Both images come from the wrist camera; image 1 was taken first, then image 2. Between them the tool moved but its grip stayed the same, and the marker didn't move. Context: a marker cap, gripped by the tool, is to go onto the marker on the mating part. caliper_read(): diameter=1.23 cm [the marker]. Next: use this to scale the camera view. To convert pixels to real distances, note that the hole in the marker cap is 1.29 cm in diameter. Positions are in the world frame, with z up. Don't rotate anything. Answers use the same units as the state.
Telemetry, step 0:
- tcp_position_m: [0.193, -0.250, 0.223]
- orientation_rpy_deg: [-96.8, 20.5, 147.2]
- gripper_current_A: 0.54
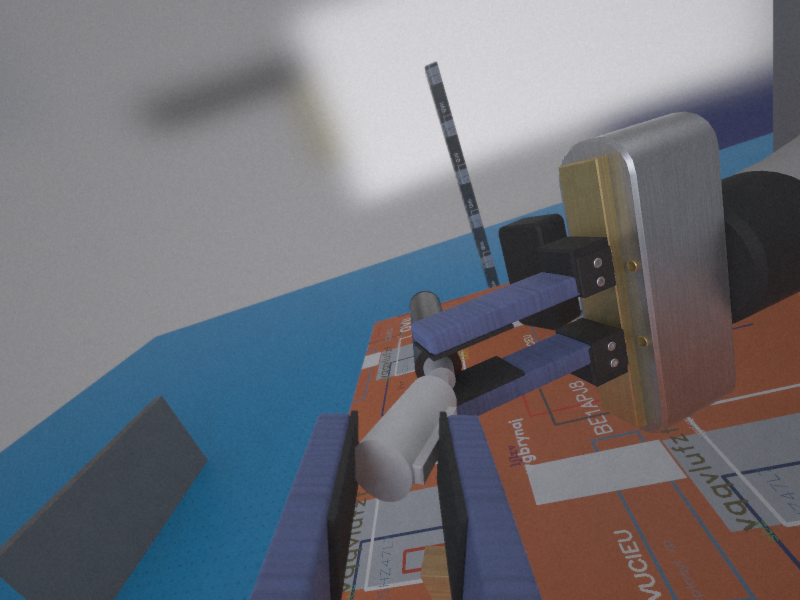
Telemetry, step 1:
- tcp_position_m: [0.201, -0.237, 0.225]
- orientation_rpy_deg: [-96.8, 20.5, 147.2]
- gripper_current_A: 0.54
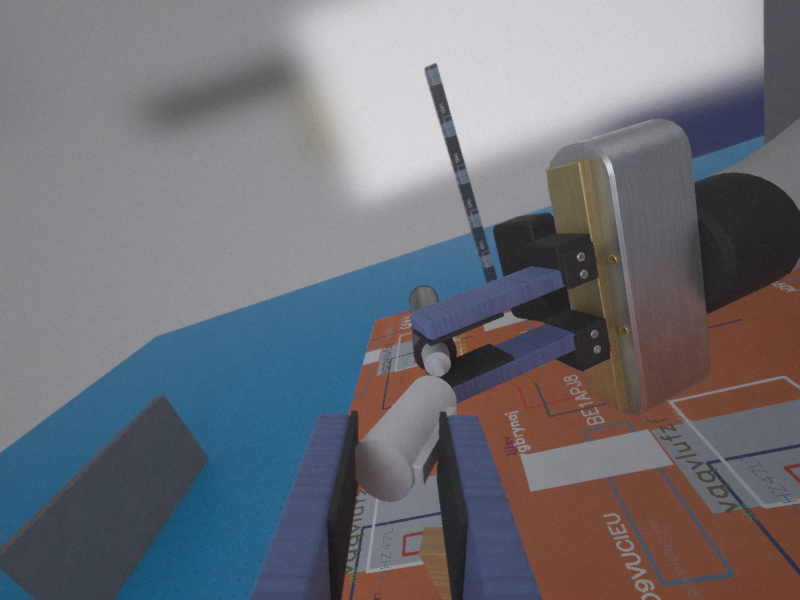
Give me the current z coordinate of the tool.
0.225 m

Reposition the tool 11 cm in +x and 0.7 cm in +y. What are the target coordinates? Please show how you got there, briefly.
Now at [0.201, -0.237, 0.225]
Move by [0.110, 0.007, 0.000]
x: 0.201 + 0.110 = 0.311
y: -0.237 + 0.007 = -0.230
z: 0.225 + 0.000 = 0.225
Final answer: [0.311, -0.230, 0.225]

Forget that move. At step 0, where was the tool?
[0.193, -0.250, 0.223]
